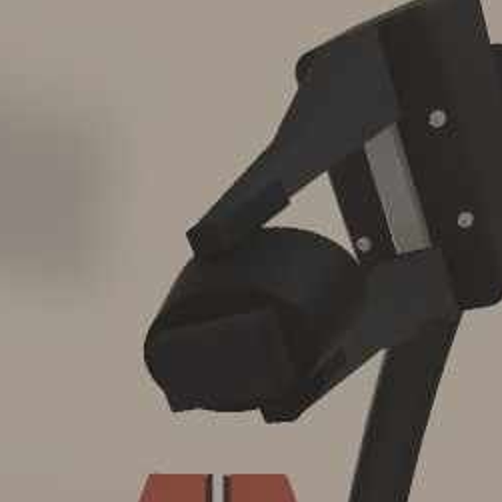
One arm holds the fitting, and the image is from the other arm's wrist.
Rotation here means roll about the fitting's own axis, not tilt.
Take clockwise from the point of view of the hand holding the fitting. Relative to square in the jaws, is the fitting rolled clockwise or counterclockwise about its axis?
Counterclockwise
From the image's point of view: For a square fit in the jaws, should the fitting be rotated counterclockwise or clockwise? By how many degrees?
3.4 deg counterclockwise
